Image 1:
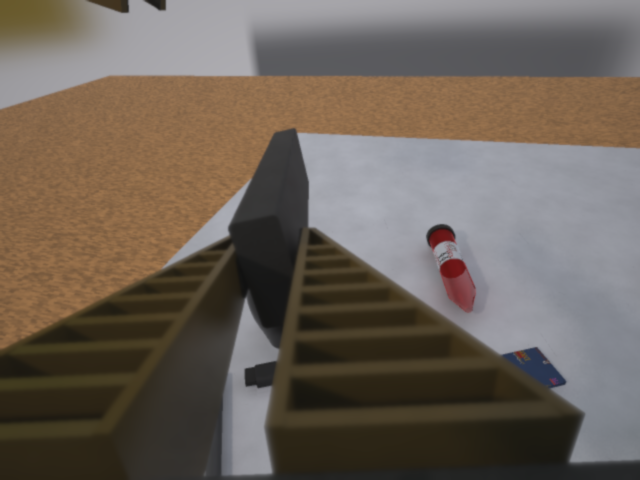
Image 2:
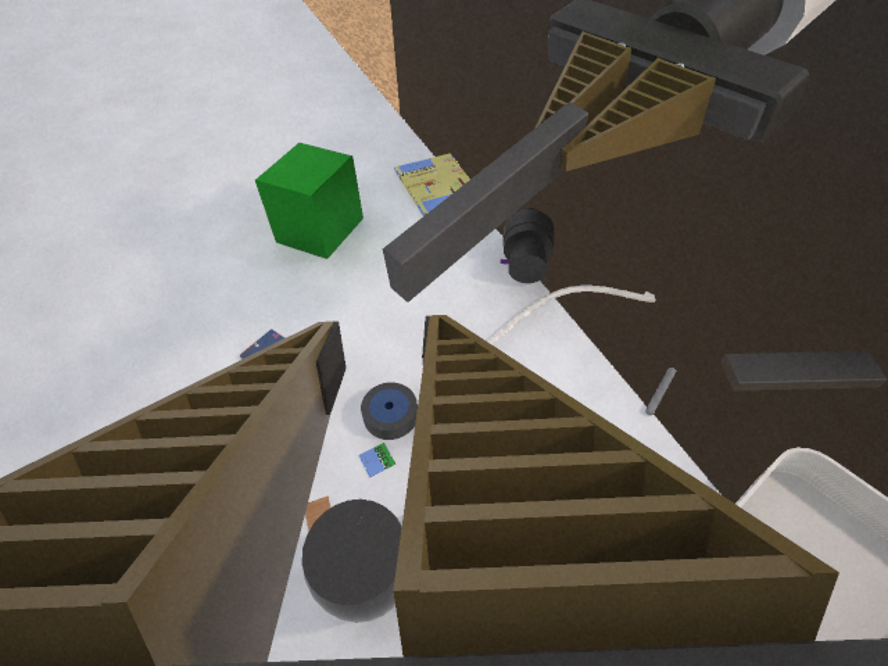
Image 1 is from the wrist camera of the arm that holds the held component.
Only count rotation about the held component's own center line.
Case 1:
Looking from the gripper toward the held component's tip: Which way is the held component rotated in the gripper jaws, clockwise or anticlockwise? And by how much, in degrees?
Anticlockwise, 8.9 degrees
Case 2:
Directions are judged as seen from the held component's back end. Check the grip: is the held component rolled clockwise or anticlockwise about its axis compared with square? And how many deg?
Anticlockwise, 8.9 degrees
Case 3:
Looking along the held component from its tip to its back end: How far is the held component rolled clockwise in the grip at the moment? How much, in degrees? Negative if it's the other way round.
8.9
